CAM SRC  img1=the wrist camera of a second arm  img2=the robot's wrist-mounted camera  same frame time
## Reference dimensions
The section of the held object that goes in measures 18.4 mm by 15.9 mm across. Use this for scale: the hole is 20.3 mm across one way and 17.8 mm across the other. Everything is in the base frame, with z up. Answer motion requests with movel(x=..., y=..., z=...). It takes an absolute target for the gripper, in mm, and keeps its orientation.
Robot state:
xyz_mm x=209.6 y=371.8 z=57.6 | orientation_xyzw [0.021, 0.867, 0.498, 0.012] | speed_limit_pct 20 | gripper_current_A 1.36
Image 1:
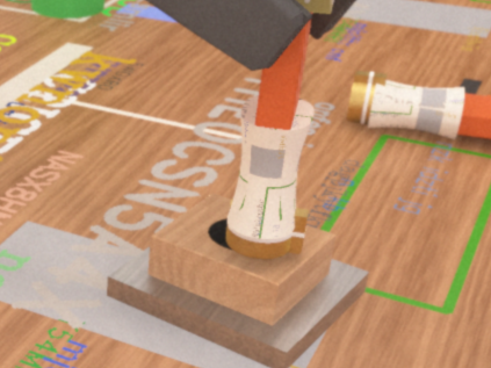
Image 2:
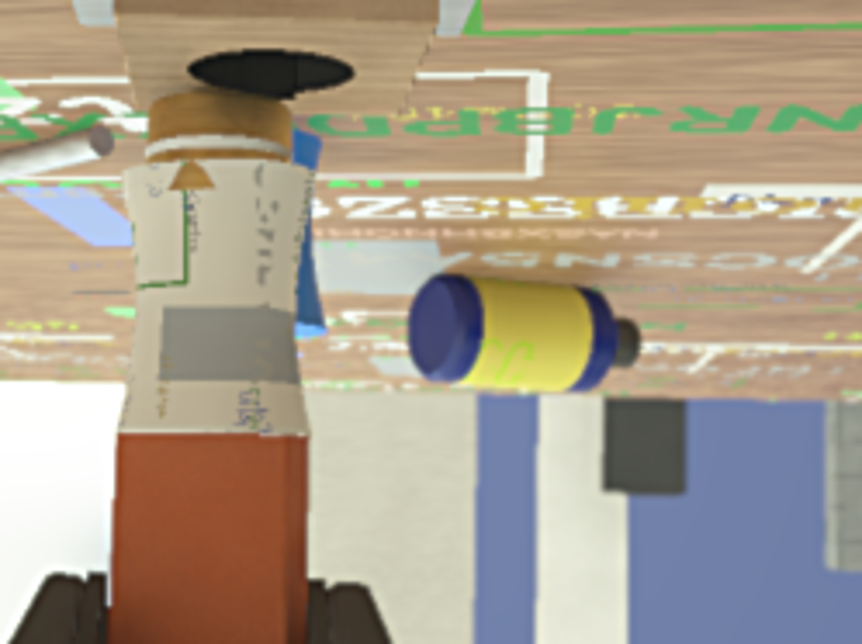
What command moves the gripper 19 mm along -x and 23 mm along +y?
movel(x=190.6, y=394.8, z=57.6)

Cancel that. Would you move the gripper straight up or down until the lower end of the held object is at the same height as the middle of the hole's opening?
movel(x=209.6, y=371.8, z=55.2)
